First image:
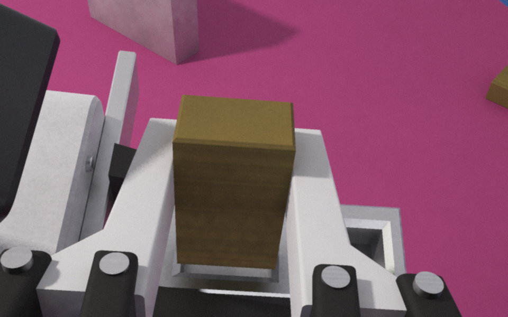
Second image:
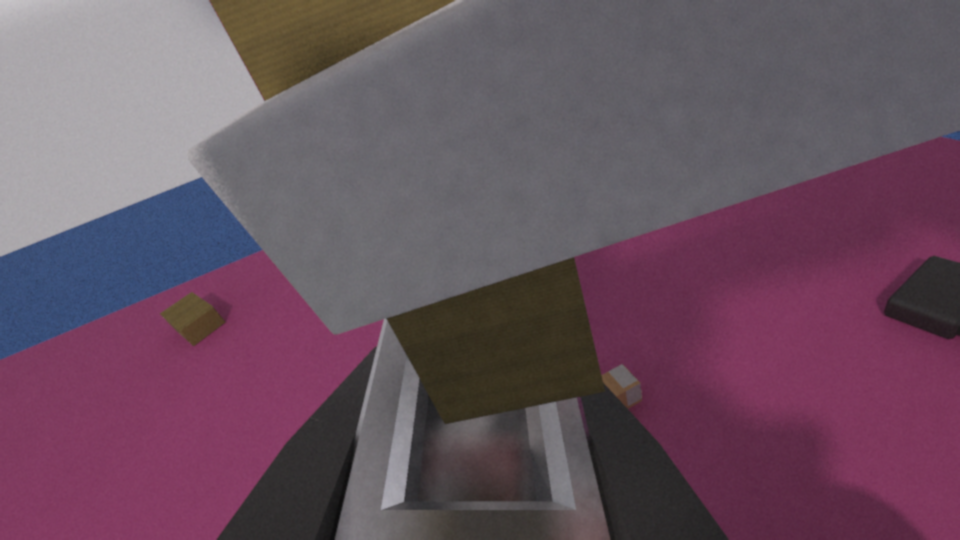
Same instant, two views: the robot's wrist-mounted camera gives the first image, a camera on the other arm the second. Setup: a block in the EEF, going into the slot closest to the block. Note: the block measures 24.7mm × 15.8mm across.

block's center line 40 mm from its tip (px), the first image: (235, 125)
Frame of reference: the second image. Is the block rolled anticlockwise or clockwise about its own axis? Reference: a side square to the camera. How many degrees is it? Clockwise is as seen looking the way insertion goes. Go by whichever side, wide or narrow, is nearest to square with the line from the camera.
clockwise, 8.8 degrees
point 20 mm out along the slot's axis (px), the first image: (229, 216)
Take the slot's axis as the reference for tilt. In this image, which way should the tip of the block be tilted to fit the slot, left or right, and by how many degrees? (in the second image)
Left, 17.7 degrees
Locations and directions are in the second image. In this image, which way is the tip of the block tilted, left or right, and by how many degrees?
Right, 17.7 degrees
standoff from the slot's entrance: 12.6 mm
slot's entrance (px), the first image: (227, 244)
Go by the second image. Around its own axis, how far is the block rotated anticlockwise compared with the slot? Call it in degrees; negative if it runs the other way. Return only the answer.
-0.1
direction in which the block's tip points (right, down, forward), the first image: [-0.07, 0.73, 0.68]
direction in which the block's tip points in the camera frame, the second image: [0.30, 0.79, 0.53]
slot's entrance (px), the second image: (477, 399)
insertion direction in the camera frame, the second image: [0.00, 0.83, 0.56]
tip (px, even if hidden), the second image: (514, 327)
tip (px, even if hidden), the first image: (227, 243)
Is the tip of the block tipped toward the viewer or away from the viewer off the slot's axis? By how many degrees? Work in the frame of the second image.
away, 1.3 degrees
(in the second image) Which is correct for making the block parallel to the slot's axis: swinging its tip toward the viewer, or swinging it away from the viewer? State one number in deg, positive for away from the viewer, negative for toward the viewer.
-1.3
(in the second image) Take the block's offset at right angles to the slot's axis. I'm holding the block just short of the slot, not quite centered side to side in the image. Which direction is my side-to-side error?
Rightward.
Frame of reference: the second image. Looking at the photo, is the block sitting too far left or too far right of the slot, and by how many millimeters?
Too far right, 4.4 mm
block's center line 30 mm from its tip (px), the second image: (423, 71)
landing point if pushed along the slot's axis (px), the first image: (226, 258)
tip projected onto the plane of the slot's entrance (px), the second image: (510, 398)
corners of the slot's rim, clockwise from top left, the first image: (185, 214), (273, 219), (271, 275), (179, 270)
